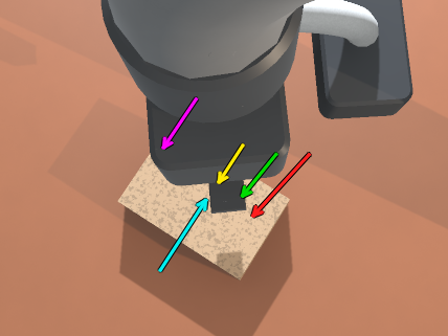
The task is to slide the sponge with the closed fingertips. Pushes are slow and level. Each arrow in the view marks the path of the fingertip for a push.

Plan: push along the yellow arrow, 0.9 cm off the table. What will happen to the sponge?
It slides along with almost no turn.
